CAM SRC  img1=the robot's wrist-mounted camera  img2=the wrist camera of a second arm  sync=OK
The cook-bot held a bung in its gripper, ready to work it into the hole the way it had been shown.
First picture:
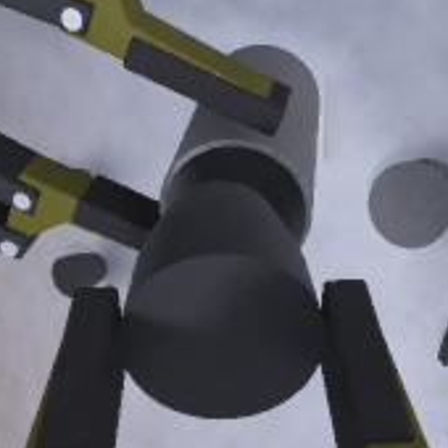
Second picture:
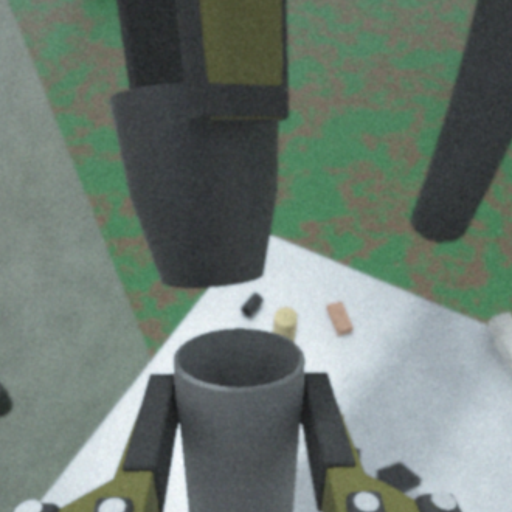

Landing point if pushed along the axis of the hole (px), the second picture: [216, 360]
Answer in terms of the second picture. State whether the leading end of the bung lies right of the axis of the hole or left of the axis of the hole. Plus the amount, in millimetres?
6.2 mm left
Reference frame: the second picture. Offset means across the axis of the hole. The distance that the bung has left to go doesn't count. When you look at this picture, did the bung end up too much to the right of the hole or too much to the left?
left
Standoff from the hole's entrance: 22.5 mm
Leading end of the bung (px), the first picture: [219, 235]
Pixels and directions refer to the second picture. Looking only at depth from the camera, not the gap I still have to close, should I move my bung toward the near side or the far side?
Toward the far side.
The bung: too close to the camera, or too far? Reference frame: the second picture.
Too close
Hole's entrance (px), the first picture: [234, 213]
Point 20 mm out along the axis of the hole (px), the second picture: [238, 282]
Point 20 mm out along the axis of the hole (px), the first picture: [223, 258]
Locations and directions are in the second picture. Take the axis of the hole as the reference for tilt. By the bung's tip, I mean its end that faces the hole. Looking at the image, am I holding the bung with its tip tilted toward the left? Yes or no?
No
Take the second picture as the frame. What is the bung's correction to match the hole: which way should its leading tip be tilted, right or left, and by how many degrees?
Left, 3.4 degrees
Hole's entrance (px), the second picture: [239, 354]
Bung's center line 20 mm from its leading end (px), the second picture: [204, 183]
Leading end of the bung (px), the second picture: [213, 277]
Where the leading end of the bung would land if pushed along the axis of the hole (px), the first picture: [232, 186]
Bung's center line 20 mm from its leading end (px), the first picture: [221, 290]
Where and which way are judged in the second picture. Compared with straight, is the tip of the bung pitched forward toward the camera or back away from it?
The tip is pitched forward toward the camera.
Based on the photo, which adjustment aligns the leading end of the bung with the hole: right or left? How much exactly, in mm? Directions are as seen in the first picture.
2.0 mm right
